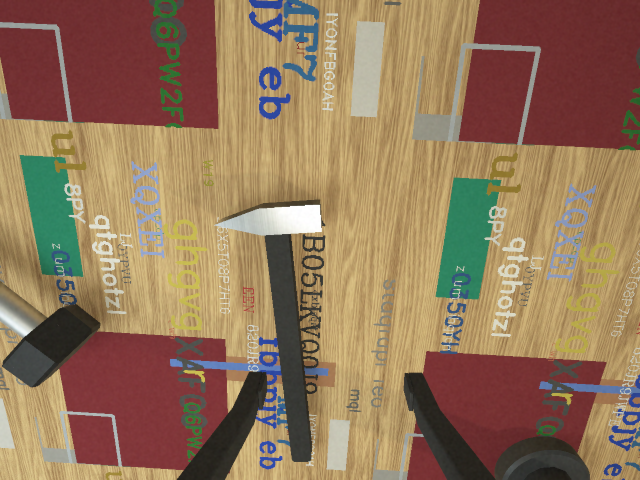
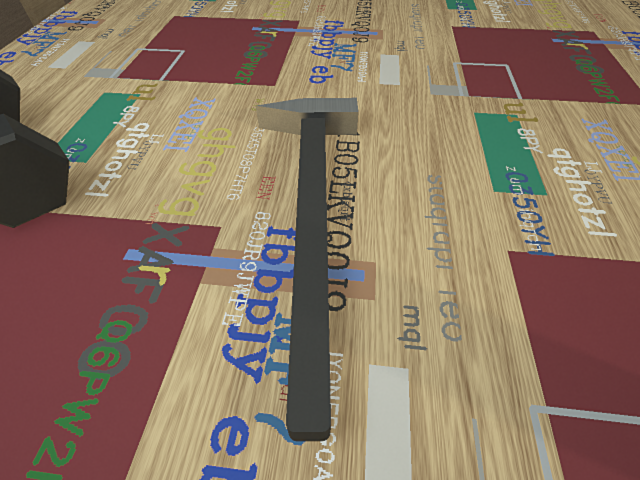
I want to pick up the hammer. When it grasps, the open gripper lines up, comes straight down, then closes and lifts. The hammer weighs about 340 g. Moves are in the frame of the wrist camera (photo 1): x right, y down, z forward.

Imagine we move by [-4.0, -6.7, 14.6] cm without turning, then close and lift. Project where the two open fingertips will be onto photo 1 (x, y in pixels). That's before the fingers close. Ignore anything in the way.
[245, 243] and [320, 242]

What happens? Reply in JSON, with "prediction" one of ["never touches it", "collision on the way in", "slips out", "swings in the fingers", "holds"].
{"prediction": "holds"}
